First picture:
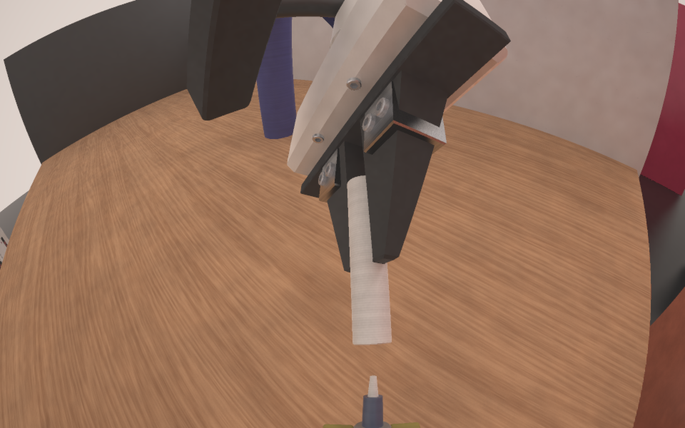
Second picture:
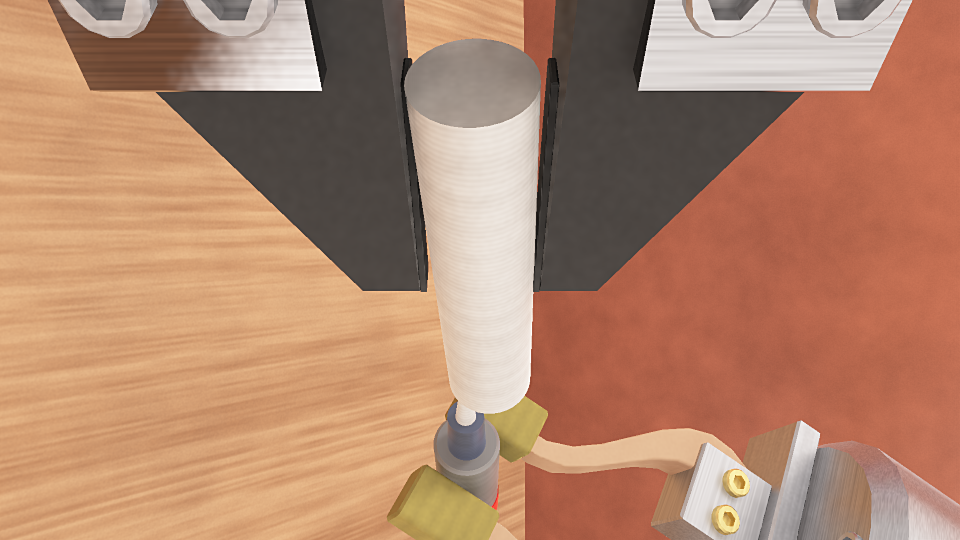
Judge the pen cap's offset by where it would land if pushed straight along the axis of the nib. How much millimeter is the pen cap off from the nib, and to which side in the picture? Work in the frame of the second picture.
4 mm to the right
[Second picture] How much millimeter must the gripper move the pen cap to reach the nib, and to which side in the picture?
4 mm to the left
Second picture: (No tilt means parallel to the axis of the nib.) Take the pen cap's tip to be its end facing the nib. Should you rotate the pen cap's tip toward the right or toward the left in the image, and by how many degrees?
Toward the left, 2°
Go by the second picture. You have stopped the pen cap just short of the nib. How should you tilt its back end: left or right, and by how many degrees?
Right, 2°
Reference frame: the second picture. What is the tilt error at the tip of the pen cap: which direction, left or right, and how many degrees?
Right, 2°
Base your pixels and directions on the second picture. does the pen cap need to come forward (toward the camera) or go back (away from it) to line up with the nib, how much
back, 3 mm
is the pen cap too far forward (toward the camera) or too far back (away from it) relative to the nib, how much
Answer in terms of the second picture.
too far forward, 3 mm
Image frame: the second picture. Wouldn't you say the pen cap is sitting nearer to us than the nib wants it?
Yes
